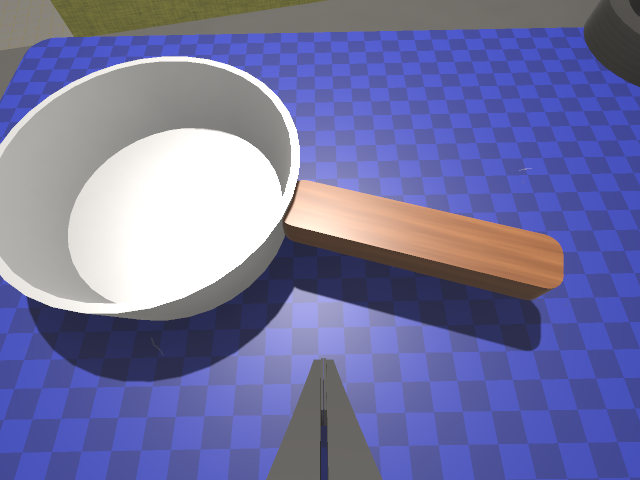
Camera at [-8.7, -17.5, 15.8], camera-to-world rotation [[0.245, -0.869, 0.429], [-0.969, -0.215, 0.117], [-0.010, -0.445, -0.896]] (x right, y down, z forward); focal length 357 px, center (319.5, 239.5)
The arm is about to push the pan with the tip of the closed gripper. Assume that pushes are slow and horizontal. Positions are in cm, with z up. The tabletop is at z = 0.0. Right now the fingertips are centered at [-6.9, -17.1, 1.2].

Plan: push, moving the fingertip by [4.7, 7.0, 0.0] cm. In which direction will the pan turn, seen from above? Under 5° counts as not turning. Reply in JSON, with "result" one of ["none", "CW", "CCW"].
{"result": "none"}

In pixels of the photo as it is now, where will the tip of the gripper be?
[201, 224]

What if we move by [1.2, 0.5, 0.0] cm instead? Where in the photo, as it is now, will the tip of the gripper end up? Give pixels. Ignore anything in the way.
[318, 331]

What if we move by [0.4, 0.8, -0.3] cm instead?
[306, 352]
